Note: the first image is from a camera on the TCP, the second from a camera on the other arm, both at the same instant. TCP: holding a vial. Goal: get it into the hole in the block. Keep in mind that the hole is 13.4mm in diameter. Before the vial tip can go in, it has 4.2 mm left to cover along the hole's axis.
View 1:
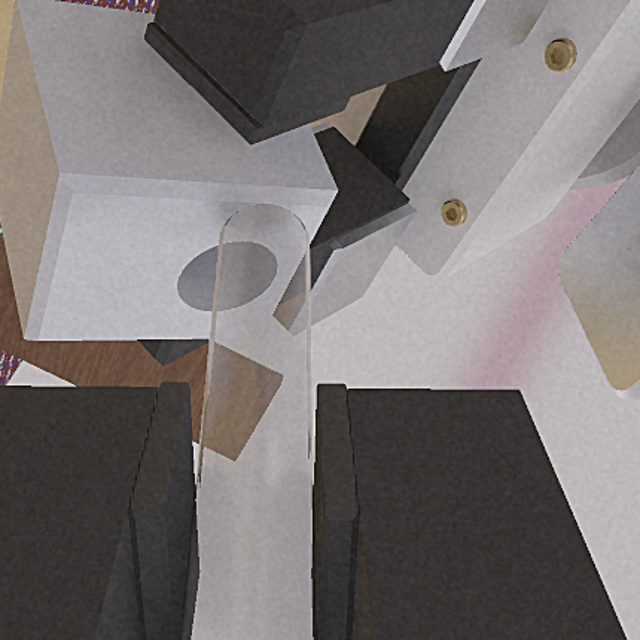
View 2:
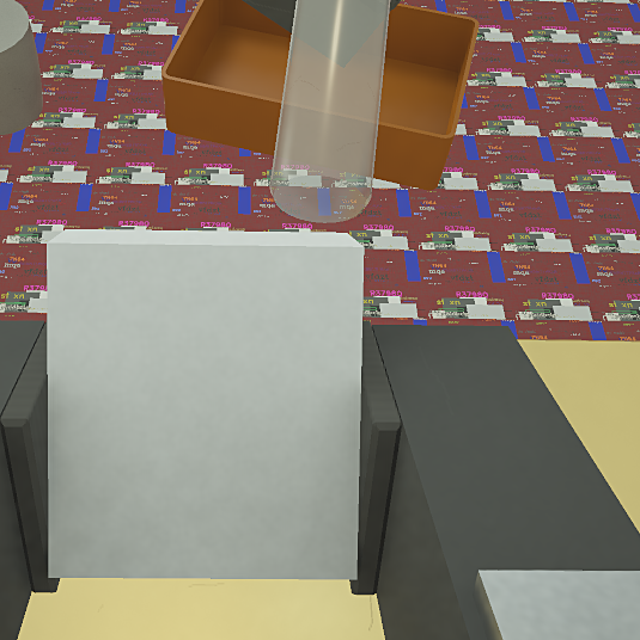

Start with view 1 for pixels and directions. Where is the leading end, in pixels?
(264, 239)
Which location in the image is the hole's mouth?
(227, 278)
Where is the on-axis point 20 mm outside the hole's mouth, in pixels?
(271, 406)
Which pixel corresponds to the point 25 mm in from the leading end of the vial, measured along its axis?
(258, 386)
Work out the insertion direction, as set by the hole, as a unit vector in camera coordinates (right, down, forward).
[-0.27, -0.84, 0.46]
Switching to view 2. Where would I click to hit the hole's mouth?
(207, 239)
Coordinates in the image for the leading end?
(319, 200)
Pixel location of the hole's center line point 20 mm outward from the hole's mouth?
(209, 41)
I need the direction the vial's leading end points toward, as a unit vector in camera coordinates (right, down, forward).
[-0.14, 0.94, -0.30]
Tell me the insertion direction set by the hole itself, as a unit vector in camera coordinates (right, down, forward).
[-0.01, 1.00, 0.06]
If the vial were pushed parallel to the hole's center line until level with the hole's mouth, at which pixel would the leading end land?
(318, 241)
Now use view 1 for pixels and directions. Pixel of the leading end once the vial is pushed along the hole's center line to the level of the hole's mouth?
(254, 212)
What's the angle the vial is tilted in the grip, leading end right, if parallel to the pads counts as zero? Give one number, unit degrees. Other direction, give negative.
0
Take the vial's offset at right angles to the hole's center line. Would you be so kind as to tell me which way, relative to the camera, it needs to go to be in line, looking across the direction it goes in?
Away from the camera
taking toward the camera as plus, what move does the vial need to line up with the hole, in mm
-9.9 mm
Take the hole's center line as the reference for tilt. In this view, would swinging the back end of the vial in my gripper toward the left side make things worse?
Yes
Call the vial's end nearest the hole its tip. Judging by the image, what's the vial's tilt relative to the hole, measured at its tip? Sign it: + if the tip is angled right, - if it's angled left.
14°
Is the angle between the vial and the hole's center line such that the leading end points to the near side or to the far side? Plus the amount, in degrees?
far side, 18°
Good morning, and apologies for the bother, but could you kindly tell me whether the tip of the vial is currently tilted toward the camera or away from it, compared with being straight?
Away
